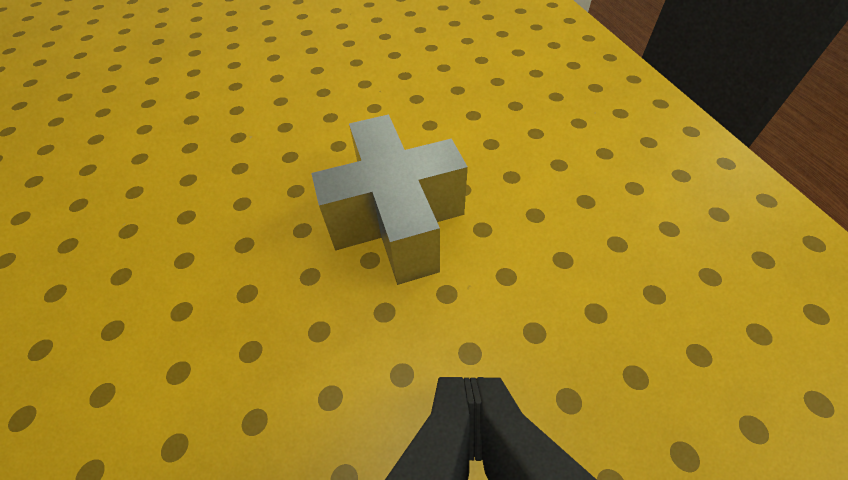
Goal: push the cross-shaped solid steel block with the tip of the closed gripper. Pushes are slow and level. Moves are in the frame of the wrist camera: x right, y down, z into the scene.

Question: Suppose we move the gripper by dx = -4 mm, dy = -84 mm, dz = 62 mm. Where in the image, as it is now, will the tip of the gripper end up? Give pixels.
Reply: [446, 183]

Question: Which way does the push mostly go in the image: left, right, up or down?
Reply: up

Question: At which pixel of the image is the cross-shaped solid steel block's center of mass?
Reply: [392, 195]

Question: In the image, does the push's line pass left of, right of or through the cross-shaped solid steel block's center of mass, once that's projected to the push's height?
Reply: Right of it

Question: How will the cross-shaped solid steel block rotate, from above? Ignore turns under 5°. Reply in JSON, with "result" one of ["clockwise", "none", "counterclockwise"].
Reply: {"result": "counterclockwise"}

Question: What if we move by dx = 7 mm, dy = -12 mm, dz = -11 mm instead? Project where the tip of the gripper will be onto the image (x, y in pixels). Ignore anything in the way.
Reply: [497, 379]
